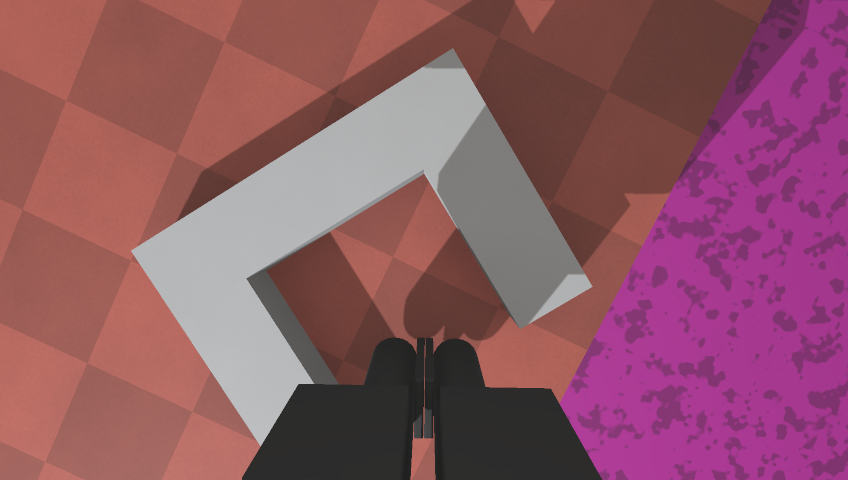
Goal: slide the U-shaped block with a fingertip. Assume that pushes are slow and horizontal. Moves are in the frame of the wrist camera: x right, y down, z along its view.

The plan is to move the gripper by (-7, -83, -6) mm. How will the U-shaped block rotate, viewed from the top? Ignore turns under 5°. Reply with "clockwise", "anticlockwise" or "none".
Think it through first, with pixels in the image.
The push goes from (424, 361) to (398, 68).
In the image, it goes mostly up.
The center of mass is at (352, 244).
The push's line passes right of the center of mass.
Pushing up, right of the center of mass, turns it counterclockwise.
Answer: anticlockwise
